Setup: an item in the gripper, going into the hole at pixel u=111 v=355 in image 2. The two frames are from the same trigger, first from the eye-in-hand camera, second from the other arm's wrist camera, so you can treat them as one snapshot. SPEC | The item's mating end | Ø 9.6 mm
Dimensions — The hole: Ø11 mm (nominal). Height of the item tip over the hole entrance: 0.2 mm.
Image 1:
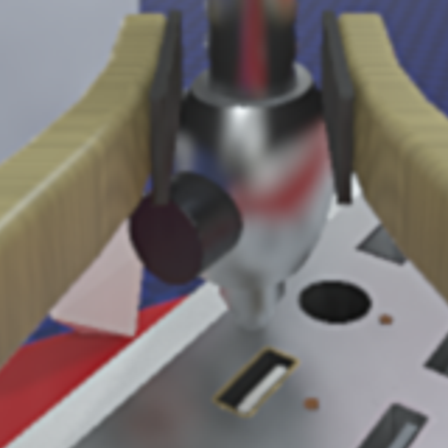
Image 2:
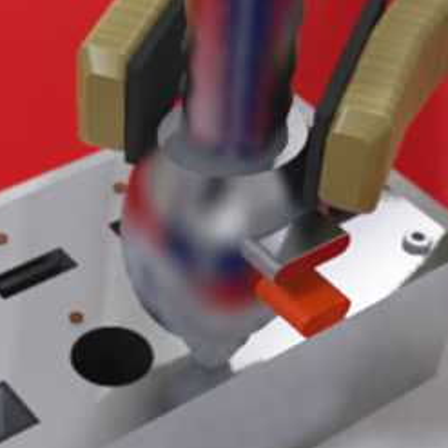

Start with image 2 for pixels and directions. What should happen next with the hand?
Move the item 13.0 mm left and 1.0 mm toward the camera. Then push it straight in.
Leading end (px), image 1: (251, 320)
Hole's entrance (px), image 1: (334, 301)
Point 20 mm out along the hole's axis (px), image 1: (337, 176)
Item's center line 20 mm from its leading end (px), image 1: (251, 192)
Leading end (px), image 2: (211, 355)
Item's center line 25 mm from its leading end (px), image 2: (225, 209)
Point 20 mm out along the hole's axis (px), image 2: (114, 241)
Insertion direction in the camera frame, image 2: [-0.05, 0.71, 0.70]
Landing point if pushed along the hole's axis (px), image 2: (211, 356)
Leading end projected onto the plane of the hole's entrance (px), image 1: (251, 321)

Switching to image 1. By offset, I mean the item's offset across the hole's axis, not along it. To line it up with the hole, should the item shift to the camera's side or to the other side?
the other side

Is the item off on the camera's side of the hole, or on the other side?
the camera's side
